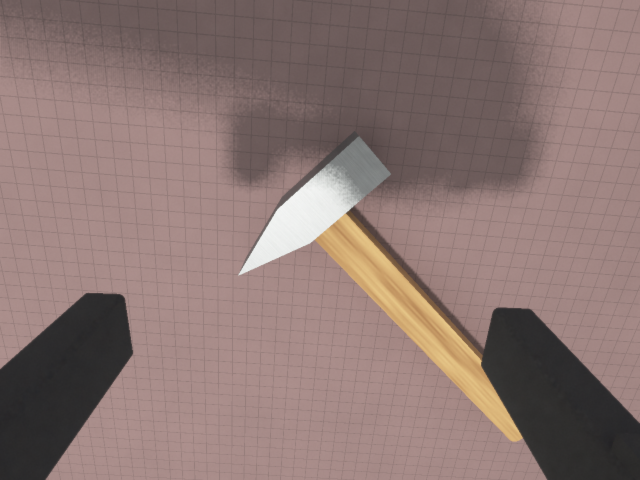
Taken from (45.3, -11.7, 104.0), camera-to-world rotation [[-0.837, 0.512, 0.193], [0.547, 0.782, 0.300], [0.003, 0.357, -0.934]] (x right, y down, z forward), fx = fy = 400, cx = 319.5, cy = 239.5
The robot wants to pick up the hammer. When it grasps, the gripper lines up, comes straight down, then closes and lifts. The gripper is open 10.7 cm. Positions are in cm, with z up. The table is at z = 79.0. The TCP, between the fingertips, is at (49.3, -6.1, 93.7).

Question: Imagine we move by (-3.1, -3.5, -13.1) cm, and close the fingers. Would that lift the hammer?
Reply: No.

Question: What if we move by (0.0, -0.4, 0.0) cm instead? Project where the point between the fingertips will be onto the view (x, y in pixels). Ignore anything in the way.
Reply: (302, 322)

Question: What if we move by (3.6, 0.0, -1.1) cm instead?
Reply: (224, 362)

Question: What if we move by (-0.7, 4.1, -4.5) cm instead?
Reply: (377, 331)

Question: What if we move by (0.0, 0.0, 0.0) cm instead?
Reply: (310, 331)

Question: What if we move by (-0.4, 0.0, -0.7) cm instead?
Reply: (319, 313)

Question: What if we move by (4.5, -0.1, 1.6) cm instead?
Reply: (175, 434)

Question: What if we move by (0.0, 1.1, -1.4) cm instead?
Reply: (327, 330)
